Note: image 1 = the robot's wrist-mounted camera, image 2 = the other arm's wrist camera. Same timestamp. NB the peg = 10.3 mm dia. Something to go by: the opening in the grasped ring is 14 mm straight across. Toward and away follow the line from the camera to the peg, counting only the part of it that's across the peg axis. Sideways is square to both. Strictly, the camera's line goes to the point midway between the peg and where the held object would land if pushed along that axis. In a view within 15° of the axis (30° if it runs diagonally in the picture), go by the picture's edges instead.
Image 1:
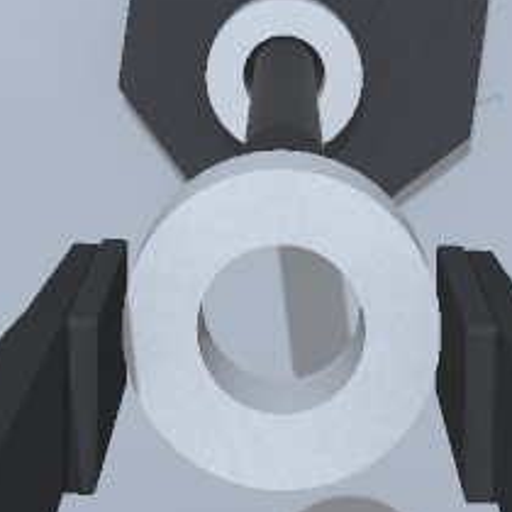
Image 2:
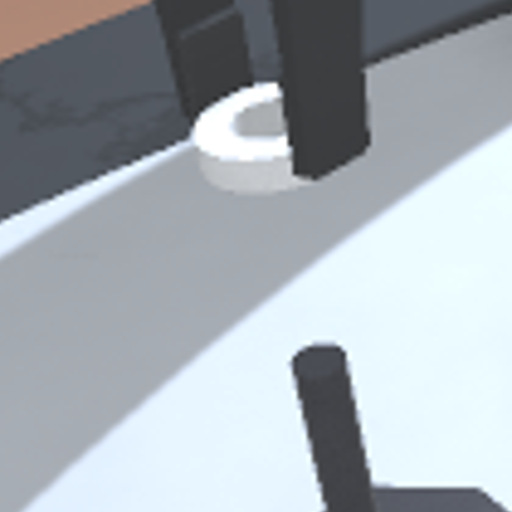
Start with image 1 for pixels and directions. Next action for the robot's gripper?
It's lined up and straight, so slide it straight on.
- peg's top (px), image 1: [283, 165]
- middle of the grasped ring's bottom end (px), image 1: [281, 299]
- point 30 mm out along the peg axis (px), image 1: [282, 248]
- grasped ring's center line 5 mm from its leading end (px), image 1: [281, 322]
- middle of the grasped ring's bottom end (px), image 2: [278, 152]
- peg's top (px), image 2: [318, 360]
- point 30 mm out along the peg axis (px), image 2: [290, 220]
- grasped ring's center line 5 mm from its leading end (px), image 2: [273, 125]
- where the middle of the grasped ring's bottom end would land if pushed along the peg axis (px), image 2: [318, 359]
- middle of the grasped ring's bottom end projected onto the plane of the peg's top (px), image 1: [282, 165]
